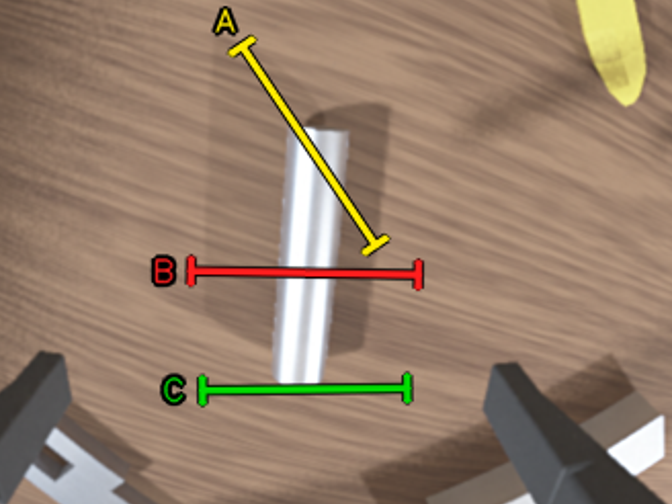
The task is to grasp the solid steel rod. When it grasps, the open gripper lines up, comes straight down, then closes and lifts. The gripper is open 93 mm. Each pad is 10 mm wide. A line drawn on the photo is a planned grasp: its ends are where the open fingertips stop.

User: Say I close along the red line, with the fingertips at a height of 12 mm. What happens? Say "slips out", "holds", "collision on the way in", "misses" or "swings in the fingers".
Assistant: holds
